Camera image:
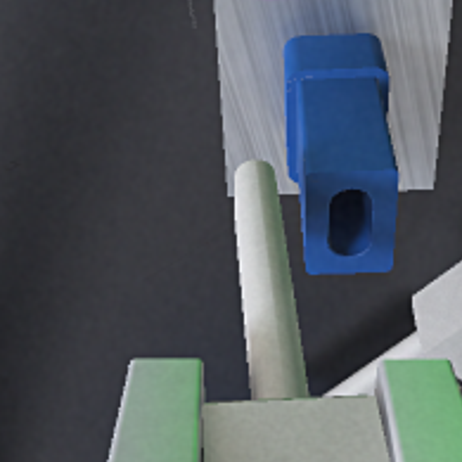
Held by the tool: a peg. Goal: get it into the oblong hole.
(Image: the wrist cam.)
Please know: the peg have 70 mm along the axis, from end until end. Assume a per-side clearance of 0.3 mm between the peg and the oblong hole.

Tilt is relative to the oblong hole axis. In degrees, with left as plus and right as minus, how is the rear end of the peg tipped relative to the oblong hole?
-3.6°
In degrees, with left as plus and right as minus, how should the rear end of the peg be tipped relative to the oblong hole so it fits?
+3.6°
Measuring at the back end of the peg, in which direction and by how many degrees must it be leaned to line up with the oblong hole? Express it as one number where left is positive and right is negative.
+3.6°
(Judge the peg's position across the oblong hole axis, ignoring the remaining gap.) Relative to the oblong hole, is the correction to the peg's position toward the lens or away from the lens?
Away from the lens
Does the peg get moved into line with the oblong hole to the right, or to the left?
right
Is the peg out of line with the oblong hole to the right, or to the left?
left
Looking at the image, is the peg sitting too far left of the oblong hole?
Yes
